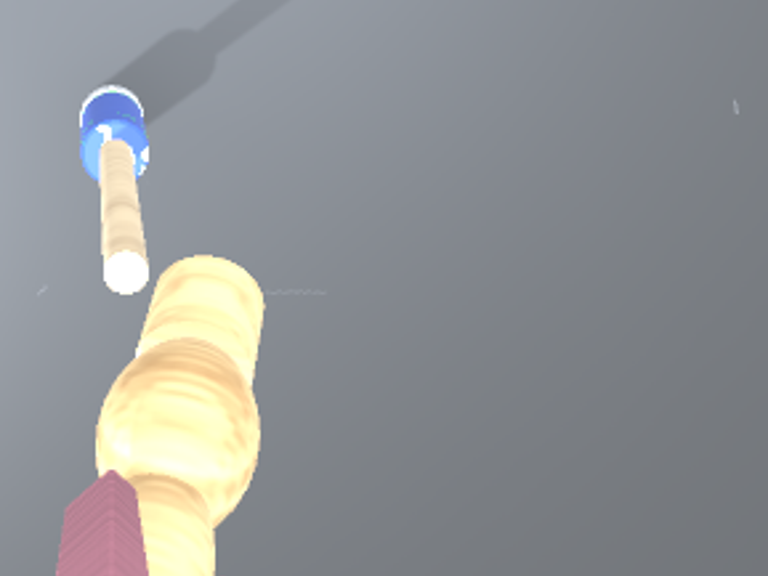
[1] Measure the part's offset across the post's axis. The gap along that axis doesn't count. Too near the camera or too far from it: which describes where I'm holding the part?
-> Too far from it.
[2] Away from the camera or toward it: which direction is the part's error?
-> Away from the camera.
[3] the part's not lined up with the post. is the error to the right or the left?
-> to the right
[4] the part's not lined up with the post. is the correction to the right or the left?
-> to the left
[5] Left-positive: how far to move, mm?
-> 10.1 mm
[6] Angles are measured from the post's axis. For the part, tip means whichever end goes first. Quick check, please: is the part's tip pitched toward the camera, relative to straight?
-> Yes
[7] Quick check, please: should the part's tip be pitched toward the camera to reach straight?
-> No
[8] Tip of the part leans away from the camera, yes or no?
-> No
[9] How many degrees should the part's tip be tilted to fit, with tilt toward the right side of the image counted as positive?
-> -15°
